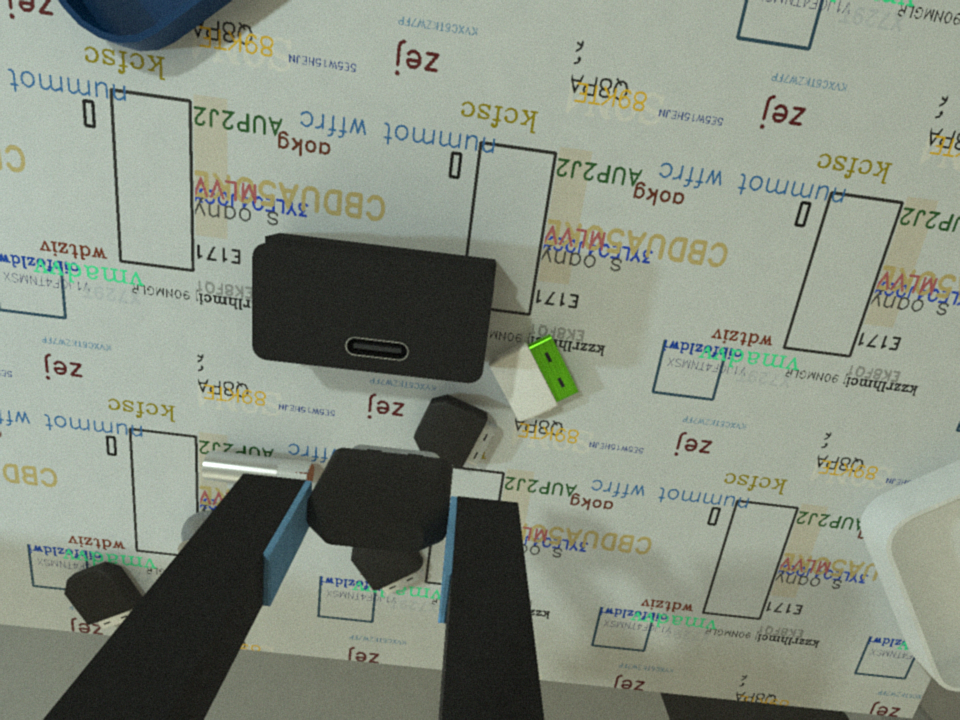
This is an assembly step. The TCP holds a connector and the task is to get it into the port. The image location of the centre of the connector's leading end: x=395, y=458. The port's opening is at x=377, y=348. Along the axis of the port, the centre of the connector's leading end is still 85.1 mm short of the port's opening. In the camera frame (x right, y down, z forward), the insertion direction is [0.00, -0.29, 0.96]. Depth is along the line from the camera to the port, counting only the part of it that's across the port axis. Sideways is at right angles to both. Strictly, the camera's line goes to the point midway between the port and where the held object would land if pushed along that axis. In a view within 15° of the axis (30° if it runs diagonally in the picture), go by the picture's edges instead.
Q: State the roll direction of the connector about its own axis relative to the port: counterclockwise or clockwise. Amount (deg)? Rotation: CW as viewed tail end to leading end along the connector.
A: 0.0°
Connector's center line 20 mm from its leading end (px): x=383, y=498
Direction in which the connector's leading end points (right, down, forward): [0.00, -0.29, 0.96]
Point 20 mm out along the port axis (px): x=367, y=363
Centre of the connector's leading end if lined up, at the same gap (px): x=320, y=440
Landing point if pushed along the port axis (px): x=425, y=361
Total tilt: 0.0°
